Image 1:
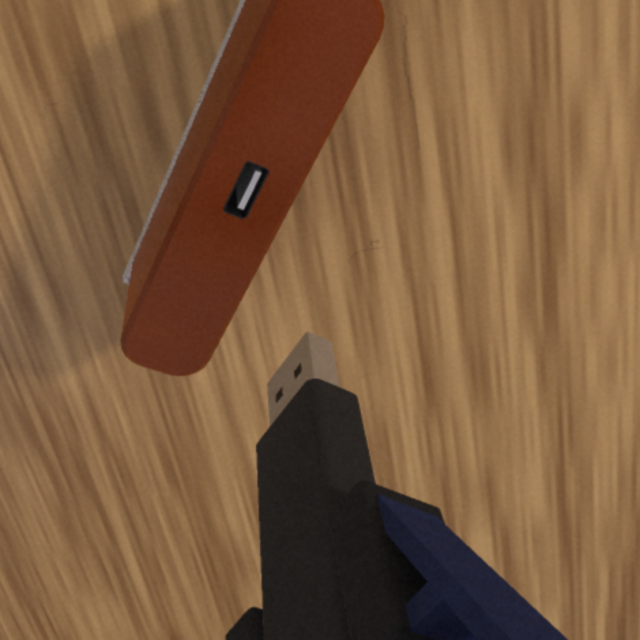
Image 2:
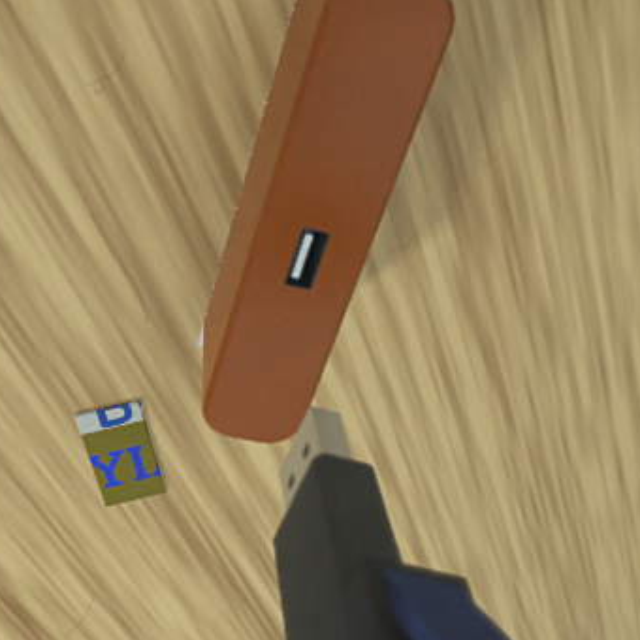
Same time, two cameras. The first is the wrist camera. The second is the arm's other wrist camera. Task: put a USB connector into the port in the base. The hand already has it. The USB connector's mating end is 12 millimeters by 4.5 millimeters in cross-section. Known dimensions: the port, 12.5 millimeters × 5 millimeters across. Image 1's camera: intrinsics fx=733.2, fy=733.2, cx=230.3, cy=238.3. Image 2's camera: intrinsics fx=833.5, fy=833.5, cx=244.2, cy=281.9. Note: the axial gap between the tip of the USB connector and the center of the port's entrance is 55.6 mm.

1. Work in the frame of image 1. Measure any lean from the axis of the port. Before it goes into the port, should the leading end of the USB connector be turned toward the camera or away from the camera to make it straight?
away

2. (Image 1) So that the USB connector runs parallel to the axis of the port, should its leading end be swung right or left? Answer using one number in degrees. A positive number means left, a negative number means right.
2

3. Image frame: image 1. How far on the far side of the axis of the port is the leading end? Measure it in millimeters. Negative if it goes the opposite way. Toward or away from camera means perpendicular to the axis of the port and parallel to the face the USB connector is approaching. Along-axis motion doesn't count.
3.0

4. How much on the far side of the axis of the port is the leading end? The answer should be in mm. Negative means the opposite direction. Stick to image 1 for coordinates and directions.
3.0

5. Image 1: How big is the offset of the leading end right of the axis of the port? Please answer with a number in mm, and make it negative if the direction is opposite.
4.7

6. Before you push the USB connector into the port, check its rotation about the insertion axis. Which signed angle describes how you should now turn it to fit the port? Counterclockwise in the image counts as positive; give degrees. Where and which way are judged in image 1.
+5°
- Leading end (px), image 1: (298, 362)
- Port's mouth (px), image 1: (245, 190)
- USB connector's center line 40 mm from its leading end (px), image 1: (328, 615)
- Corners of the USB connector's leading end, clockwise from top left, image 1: (306, 330), (332, 341), (291, 393), (266, 383)
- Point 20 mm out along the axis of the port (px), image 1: (251, 236)
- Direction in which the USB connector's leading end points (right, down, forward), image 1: [0.00, -0.53, 0.85]
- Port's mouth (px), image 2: (306, 259)
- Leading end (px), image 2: (309, 442)
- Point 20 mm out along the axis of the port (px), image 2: (318, 313)
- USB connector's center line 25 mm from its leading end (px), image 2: (339, 586)
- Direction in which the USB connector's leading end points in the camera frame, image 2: [-0.06, -0.46, 0.89]
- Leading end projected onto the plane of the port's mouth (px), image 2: (279, 253)
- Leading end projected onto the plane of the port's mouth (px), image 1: (269, 199)

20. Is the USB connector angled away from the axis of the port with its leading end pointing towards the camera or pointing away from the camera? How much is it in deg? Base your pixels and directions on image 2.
Away, 2 deg
